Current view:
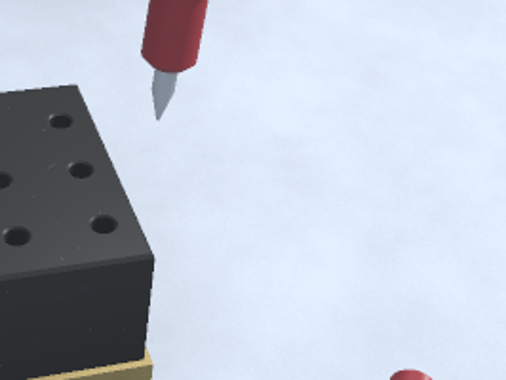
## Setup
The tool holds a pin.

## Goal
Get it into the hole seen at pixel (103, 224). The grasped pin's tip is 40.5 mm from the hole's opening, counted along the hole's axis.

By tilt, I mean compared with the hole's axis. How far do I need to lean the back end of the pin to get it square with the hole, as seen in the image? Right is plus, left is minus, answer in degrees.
-4°
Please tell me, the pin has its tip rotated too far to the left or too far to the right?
Too far to the left.
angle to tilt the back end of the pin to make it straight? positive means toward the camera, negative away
+5°
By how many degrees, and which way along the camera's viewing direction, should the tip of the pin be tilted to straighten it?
5° away from the camera
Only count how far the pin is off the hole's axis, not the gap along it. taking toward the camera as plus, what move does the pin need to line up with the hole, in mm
-7.7 mm
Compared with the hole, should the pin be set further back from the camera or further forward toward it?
Further back
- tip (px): (157, 119)
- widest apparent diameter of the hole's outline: 25 px
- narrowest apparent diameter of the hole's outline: 17 px
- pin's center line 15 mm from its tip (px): (167, 64)
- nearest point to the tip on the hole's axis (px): (113, 96)
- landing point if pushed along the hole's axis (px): (144, 248)
